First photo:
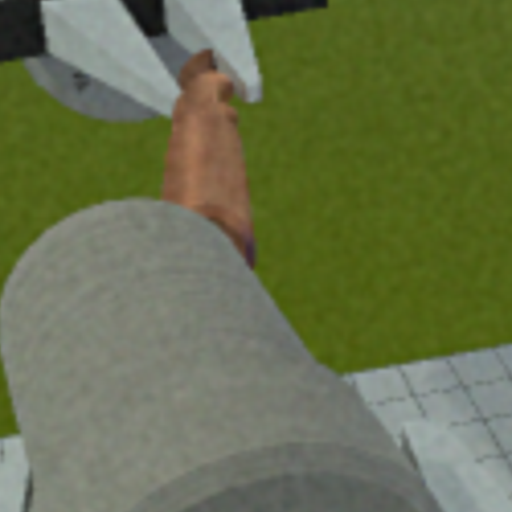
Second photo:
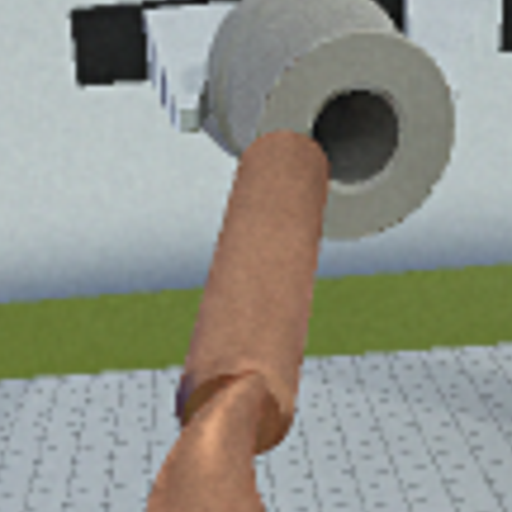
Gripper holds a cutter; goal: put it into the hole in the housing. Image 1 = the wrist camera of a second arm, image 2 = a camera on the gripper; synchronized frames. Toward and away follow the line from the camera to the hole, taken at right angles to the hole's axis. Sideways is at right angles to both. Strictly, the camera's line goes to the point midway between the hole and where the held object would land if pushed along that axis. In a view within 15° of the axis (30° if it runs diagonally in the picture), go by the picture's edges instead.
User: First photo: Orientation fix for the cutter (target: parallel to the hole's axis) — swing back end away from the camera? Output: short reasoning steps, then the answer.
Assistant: Leading end at (205,256)
50 mm back along its center line: (205,157)
If it were straight, that would be at (118,121)
The difference has a component of 67.9 px away from the camera
At about 5.89 px/mm, that's 67.9 / 5.89 = 11.5 mm
Its back end leans asin(11.5 / 50) = 13° that way, so its leading end points towards the camera
Answer: no
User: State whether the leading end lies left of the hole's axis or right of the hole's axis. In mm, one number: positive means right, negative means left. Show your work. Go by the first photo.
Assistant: Leading end at (205,256), hole at (126,317)
Gap along the axis ≈ 10.7 mm
Pushed straight in, it lands at (231,297)
Its miss has a component of 101.2 px right
Scale that way ≈ 9.08 px/mm
Offset = 101.2 / 9.08 = 11.1 mm
Answer: 11.1
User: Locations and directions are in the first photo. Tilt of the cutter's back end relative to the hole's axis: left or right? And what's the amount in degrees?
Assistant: 11° right
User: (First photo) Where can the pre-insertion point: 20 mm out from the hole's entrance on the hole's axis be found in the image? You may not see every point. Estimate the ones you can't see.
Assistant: (92,242)
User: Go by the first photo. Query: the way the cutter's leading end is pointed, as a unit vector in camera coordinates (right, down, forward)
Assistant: [0.00, 0.40, -0.92]
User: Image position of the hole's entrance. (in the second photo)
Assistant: (355,139)
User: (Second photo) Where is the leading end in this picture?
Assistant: (283,172)
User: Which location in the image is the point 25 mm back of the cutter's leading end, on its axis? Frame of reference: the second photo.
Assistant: (264,263)
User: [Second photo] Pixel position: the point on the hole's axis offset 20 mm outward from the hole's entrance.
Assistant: (389,176)
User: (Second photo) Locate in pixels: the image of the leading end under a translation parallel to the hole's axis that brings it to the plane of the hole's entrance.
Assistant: (270,152)
